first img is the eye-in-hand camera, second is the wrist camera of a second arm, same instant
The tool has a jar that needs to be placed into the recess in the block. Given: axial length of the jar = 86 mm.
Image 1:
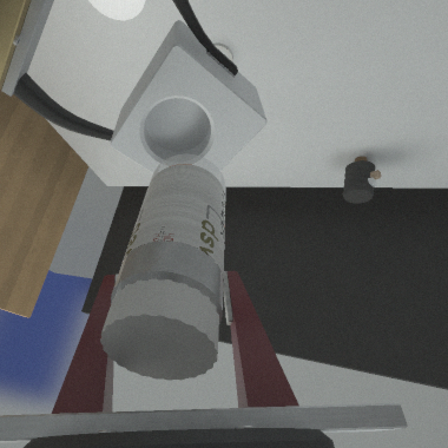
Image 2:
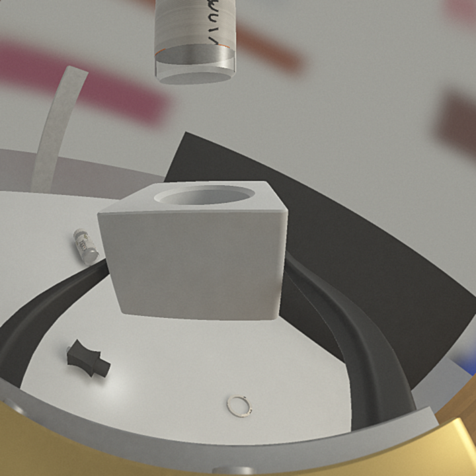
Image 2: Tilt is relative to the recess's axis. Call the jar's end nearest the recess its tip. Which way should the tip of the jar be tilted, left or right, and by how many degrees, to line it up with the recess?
Left, 2 degrees
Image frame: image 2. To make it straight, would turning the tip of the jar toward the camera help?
Yes
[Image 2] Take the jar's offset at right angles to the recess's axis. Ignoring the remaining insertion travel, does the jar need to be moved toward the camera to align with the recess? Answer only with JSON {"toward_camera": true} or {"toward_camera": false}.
{"toward_camera": true}
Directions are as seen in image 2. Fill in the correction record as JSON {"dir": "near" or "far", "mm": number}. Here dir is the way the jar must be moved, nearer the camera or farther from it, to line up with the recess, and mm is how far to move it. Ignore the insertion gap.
{"dir": "near", "mm": 6}
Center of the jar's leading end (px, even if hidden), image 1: [188, 186]
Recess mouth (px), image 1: [177, 134]
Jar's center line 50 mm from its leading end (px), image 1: [174, 261]
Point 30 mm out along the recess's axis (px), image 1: [175, 163]
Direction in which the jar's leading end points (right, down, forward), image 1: [0.13, -0.68, 0.72]
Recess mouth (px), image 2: [204, 192]
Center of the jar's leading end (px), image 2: [195, 79]
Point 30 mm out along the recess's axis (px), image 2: [202, 120]
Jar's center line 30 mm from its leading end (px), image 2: [195, 18]
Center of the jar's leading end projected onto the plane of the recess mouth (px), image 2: [197, 190]
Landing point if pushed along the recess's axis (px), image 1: [188, 134]
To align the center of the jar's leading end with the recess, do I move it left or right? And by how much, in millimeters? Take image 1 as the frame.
Left, 6 mm
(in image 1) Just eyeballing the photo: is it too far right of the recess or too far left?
It's too far right.
